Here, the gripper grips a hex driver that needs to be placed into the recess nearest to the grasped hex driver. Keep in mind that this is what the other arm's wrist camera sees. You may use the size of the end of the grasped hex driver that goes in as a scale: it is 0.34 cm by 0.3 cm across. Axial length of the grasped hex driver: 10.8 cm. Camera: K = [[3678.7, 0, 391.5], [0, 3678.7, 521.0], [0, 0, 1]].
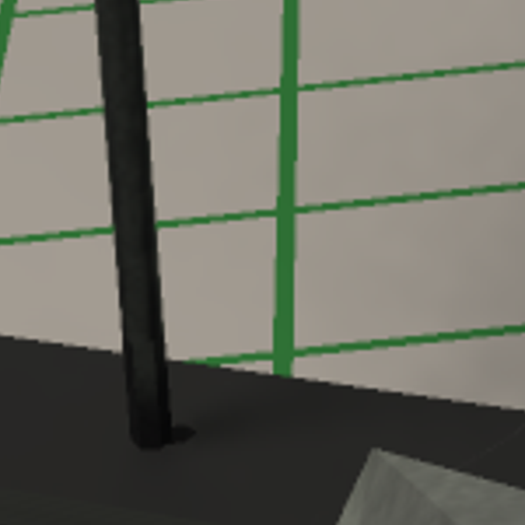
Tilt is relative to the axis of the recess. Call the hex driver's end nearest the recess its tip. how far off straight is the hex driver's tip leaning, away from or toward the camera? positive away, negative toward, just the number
+3°
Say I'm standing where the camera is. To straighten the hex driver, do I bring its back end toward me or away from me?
Away
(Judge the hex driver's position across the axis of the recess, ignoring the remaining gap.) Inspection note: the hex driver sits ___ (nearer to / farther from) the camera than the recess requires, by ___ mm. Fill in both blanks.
Nearer to, 1.2 mm
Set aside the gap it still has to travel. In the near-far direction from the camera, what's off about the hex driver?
It's too near the camera.
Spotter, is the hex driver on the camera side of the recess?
Yes
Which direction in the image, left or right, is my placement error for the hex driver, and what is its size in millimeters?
Left, 1.9 mm
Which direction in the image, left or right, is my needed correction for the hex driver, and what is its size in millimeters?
Right, 1.9 mm
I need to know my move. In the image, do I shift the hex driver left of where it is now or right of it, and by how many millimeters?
Right of it, 1.9 mm
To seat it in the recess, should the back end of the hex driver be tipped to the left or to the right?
left
